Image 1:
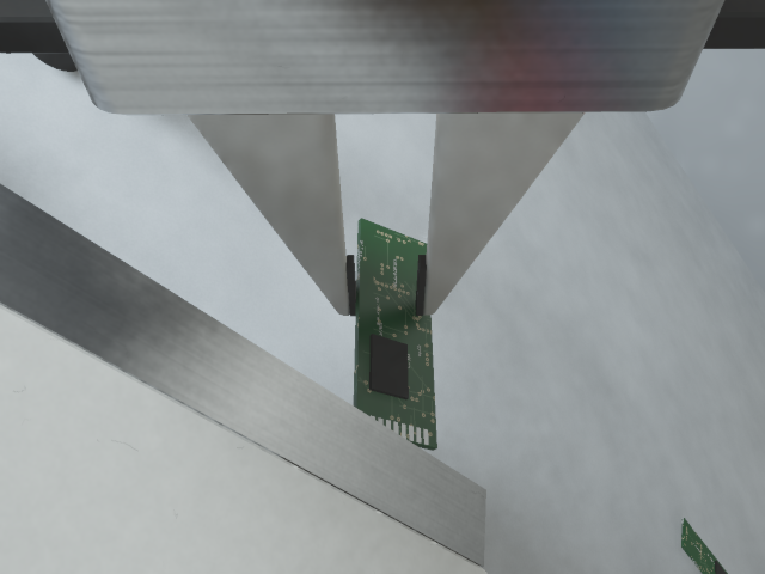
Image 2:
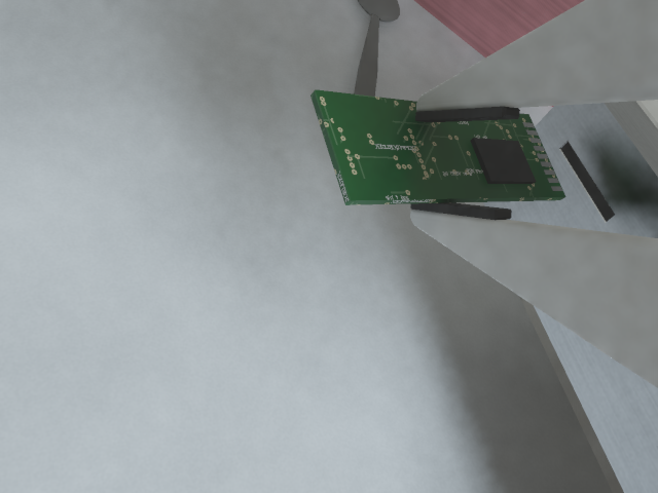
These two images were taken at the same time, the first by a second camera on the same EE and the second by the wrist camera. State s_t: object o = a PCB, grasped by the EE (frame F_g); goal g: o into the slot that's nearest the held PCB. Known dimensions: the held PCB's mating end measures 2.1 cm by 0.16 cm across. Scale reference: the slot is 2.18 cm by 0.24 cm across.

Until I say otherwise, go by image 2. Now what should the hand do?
Tilt the PCB's back end 6 deg toward the top of the picture and 9 deg away from the viewer, pivoting on its tip. Turn it 12 deg anticlockwise, as seen from its back end. Shift the PCB 2.9 mm toward the bottom of the picture and 5.5 mm toward the viewer. Then guide it straight in.
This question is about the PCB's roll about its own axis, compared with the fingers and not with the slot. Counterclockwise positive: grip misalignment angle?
+32°
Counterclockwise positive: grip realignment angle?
-32°
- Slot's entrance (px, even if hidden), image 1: (373,462)
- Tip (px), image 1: (396,440)
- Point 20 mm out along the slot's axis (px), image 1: (386,382)
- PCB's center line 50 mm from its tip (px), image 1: (393,257)
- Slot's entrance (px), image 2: (585,179)
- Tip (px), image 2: (544,156)
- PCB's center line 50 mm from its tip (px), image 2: (369,147)
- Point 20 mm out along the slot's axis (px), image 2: (521,165)
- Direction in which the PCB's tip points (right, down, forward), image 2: [0.82, -0.06, 0.58]
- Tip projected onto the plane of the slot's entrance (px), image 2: (570,162)
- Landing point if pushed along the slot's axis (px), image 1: (391,476)
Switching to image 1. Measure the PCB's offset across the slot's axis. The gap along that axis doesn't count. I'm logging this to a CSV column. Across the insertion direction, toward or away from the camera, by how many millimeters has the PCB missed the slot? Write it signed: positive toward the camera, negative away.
-4.7
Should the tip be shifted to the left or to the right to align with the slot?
Left
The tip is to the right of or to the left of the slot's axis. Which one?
Right
